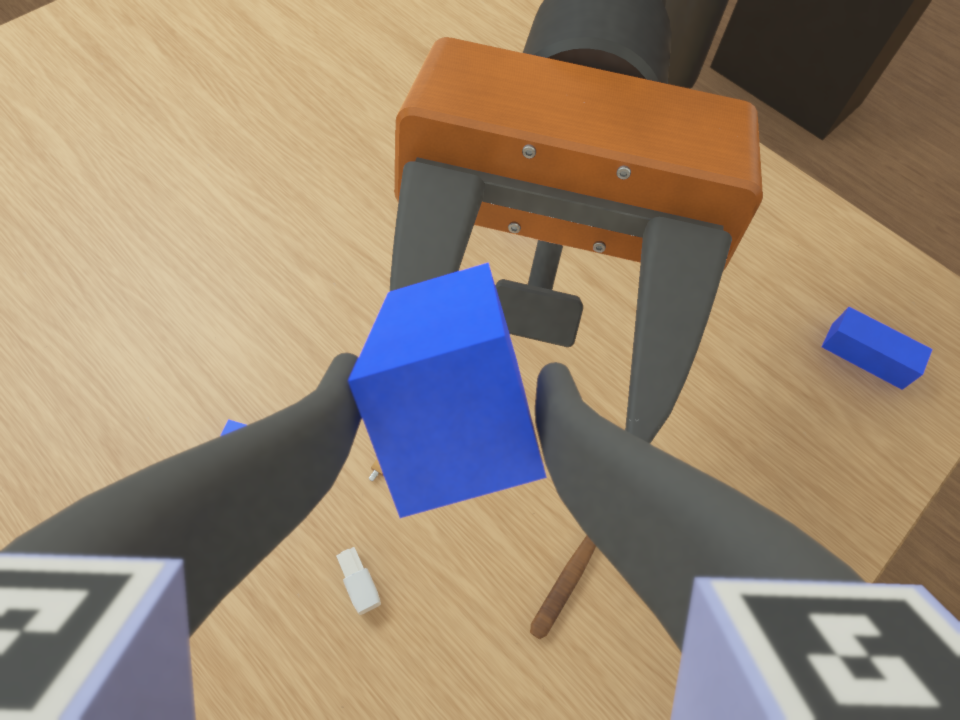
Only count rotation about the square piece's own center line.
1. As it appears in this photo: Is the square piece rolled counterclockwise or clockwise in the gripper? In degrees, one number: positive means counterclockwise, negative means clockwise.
20
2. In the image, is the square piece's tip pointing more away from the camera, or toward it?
away
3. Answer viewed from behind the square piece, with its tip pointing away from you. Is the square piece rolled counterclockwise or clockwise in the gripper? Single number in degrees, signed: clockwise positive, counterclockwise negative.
-20
